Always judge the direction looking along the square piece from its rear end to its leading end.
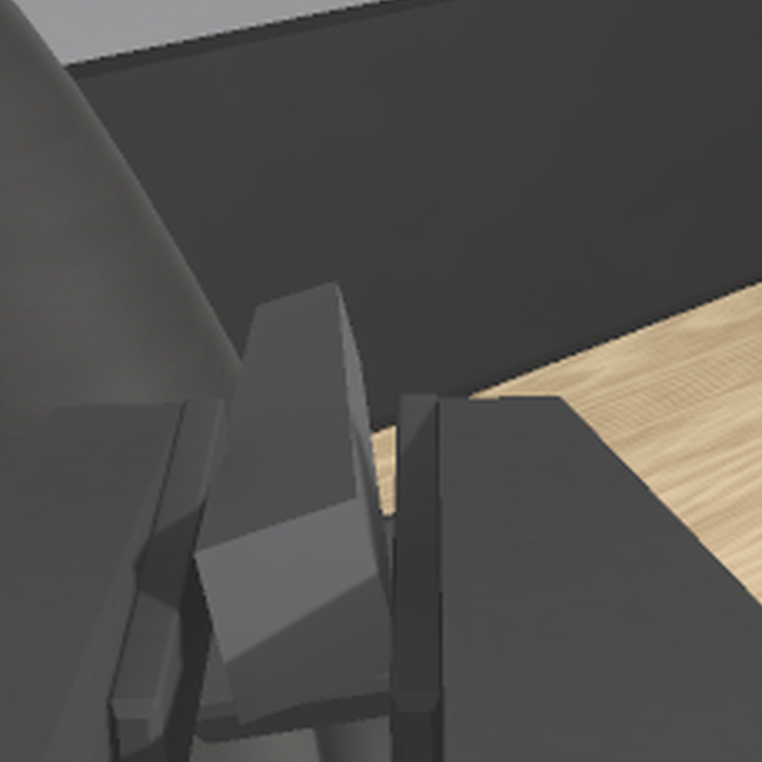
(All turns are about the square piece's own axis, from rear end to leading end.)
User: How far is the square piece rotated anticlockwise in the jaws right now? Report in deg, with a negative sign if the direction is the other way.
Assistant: 16

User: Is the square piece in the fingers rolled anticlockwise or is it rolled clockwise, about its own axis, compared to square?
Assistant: anticlockwise
